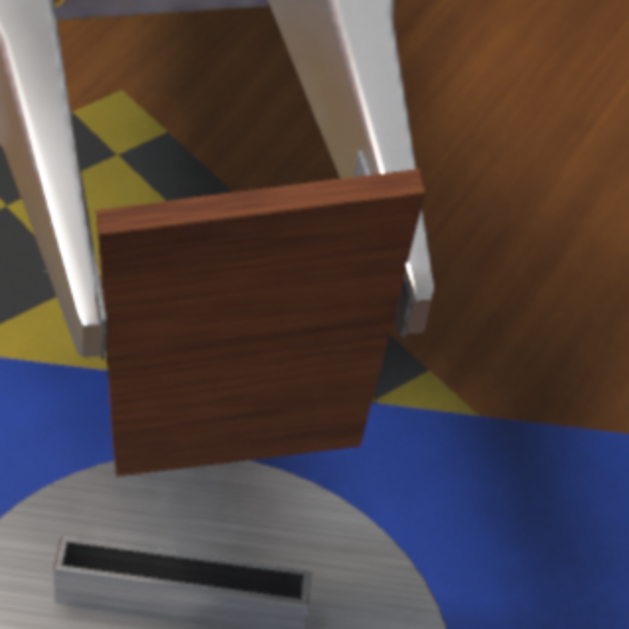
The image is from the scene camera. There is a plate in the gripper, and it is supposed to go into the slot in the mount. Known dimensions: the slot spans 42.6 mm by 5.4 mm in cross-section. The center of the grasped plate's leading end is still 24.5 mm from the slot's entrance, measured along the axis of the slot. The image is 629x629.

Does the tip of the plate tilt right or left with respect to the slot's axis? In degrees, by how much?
Right, 0.8°
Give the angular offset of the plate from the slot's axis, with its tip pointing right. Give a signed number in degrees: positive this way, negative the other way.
+0.8
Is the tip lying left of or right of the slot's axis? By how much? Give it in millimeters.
Right, 7.3 mm
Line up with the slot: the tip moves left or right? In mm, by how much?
Left, 7.3 mm
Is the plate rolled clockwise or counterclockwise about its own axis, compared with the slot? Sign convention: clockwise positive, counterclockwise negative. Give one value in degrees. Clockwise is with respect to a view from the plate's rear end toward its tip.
-15.9
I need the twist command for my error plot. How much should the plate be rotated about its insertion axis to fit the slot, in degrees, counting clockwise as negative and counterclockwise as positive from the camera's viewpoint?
-15.9°
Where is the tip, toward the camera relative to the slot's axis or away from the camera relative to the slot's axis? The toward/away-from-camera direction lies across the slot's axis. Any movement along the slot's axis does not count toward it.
Away
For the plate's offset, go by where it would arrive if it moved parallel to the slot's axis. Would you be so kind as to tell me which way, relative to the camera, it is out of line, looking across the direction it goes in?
Away from the camera
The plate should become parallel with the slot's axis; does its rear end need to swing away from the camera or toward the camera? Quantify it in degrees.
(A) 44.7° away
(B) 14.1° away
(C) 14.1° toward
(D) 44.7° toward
B
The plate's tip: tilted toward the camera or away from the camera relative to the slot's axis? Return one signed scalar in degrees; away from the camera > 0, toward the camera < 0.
+14.1
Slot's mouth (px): (182, 569)
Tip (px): (236, 452)
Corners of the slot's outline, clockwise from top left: (66, 541), (304, 574), (301, 599), (61, 565)
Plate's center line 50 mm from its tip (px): (250, 299)
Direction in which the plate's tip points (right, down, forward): [0.08, 0.40, 0.91]
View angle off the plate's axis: 25.3°
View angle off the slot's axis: 35.2°
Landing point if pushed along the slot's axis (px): (226, 538)
